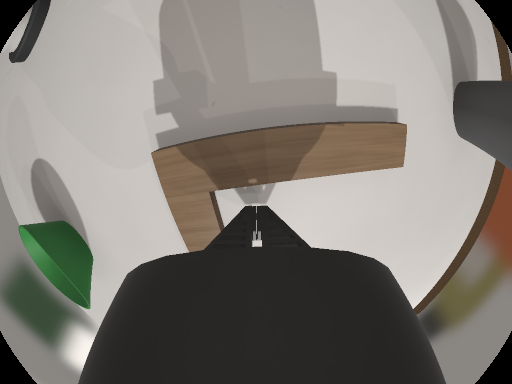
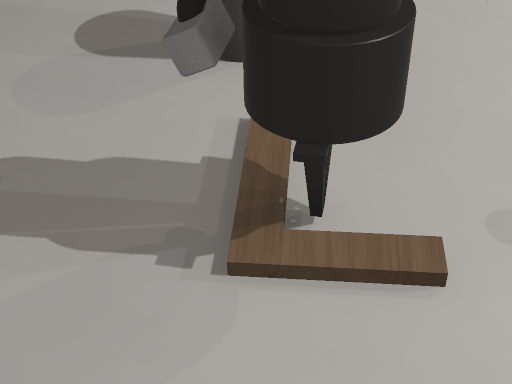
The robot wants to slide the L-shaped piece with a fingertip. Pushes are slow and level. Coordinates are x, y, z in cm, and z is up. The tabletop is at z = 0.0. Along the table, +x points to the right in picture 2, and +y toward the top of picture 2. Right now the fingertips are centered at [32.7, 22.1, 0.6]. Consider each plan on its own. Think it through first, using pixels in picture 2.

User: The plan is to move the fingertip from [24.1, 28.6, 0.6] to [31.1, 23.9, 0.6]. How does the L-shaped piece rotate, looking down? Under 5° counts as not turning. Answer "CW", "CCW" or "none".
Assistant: Center of mass: [297, 207]
Path: [181, 147] to [289, 190]
Looking along the push, its line passes 1.0 cm left of the center of mass.
Pushing on the left turns it clockwise.
Answer: CW

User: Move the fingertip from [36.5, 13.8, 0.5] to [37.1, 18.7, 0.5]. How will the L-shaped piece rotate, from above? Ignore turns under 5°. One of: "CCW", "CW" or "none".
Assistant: Center of mass: [297, 207]
Path: [402, 314] to [398, 249]
Looking along the push, its line passes 5.9 cm right of the center of mass.
Pushing on the right turns it counterclockwise.
Answer: CCW
